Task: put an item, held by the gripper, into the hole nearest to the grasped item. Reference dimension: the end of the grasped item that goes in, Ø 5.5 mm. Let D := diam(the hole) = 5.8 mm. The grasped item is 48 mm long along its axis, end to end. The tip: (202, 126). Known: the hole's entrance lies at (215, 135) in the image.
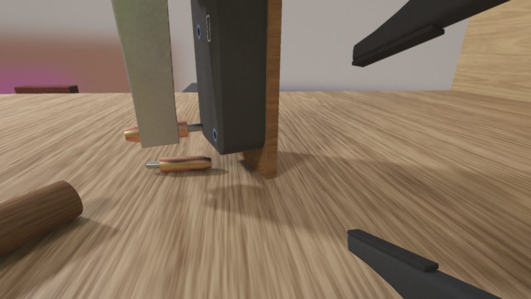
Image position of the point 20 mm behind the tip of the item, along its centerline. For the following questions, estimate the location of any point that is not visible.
(172, 129)
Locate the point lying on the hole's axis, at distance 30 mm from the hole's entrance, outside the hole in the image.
(170, 140)
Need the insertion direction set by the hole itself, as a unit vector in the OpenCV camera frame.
[0.89, -0.14, 0.42]
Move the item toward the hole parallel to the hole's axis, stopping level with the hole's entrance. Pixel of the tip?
(213, 125)
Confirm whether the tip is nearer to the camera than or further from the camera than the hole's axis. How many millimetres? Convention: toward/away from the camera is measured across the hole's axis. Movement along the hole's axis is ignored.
Can't tell exactly from this view: somewhere between 8.0 mm nearer and 4.0 mm further. I'd look again from closer, or from another side.
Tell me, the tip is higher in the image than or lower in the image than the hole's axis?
higher
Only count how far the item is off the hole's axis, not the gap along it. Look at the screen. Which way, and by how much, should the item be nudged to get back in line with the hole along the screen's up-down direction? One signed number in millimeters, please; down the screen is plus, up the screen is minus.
+6.8 mm
